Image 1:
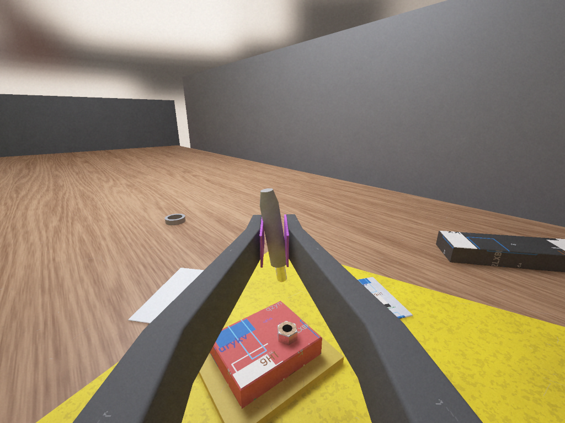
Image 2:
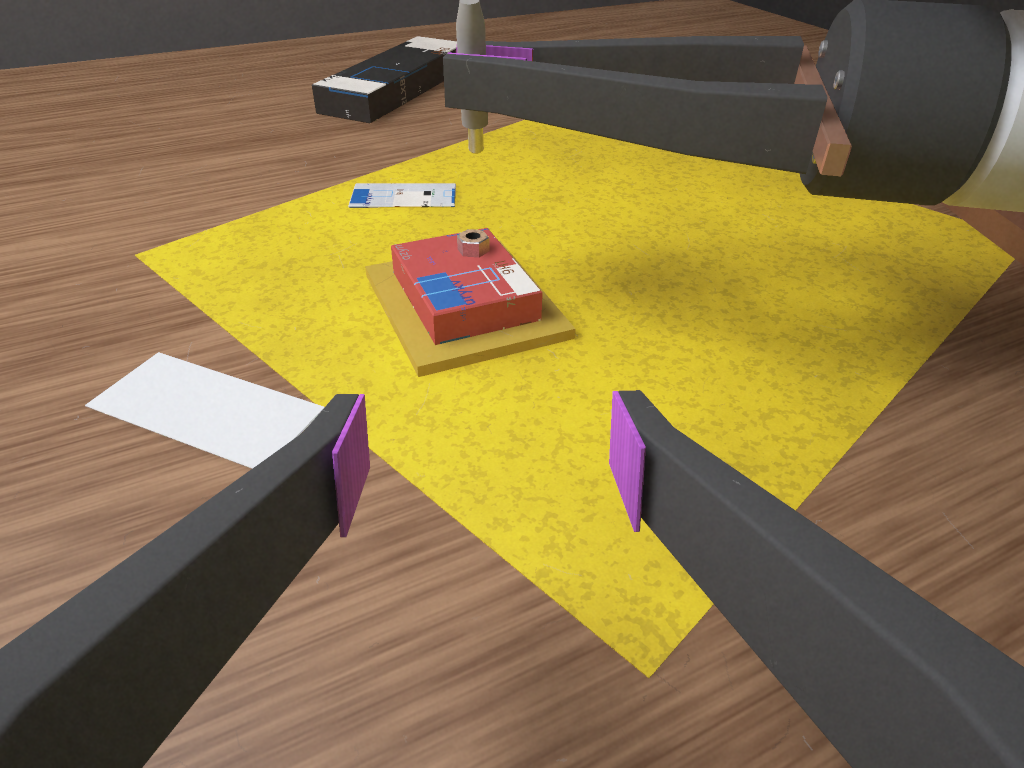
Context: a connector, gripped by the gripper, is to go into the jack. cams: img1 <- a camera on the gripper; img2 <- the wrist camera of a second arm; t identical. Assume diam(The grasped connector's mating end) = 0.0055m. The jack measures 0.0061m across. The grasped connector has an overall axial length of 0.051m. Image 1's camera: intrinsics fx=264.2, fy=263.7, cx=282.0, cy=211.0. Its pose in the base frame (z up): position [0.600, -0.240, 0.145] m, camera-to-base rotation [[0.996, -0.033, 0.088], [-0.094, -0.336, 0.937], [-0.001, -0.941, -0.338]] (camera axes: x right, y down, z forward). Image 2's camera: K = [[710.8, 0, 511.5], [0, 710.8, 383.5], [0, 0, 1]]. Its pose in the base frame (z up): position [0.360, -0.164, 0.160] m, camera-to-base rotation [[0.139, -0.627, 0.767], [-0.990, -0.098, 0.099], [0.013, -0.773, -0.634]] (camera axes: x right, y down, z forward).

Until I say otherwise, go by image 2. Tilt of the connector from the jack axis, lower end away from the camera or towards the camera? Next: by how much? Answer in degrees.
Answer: 8 degrees away
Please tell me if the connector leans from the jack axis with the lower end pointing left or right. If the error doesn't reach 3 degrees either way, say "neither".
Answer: neither
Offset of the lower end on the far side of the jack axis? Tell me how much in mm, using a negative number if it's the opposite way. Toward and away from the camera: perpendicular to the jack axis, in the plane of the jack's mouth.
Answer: -3.6
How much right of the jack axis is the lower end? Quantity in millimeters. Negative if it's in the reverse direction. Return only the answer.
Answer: 2.0
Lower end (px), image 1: (282, 279)
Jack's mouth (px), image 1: (287, 328)
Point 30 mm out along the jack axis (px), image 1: (287, 286)
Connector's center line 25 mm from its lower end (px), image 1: (275, 239)
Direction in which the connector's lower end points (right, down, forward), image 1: [0.15, 0.93, 0.35]
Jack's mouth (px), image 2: (473, 235)
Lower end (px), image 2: (476, 151)
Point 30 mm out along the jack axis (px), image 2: (471, 163)
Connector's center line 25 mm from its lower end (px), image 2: (473, 83)
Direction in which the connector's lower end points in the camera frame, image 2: [0.01, 0.67, 0.74]
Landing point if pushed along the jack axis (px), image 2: (478, 240)
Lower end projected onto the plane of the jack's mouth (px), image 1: (282, 331)
